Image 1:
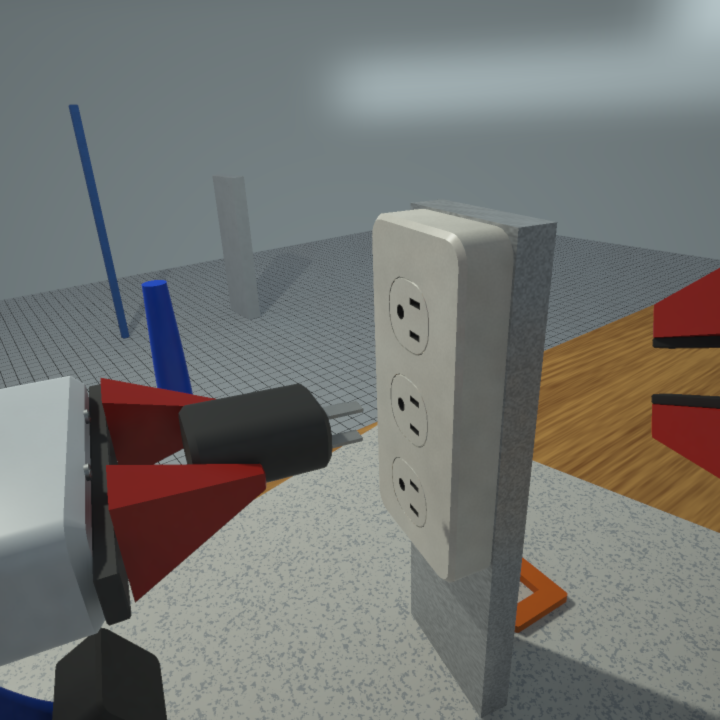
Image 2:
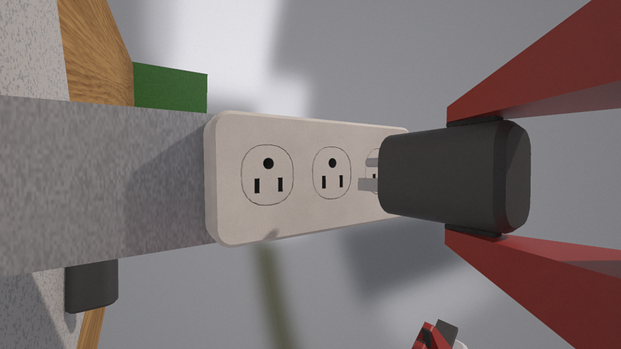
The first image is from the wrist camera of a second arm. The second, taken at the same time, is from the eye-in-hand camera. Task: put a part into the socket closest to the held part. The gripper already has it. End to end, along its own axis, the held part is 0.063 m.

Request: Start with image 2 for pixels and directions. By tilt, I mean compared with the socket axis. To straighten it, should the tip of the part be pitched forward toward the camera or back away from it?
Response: The tip should be pitched back away from the camera.
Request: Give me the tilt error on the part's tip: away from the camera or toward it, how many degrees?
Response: Toward the camera, 2°
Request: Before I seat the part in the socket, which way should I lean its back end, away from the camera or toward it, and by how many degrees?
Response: Toward the camera, by 2 degrees.
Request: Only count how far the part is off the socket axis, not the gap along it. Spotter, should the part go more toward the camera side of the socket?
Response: Yes
